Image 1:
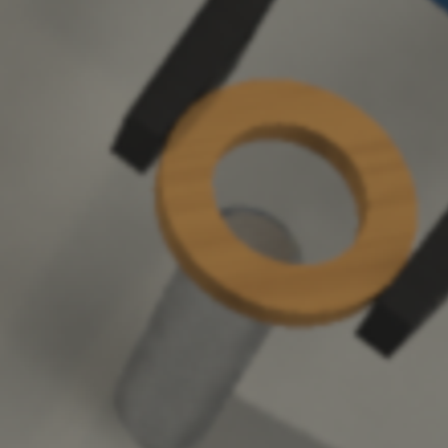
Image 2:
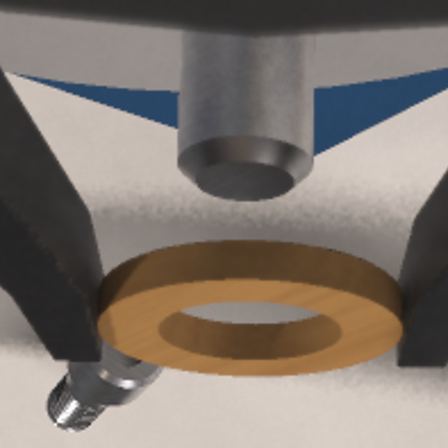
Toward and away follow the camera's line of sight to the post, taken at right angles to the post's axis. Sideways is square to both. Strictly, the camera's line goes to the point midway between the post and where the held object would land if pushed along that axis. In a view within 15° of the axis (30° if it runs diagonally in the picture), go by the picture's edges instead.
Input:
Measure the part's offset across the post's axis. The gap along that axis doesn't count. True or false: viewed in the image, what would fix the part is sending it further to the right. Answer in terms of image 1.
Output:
False
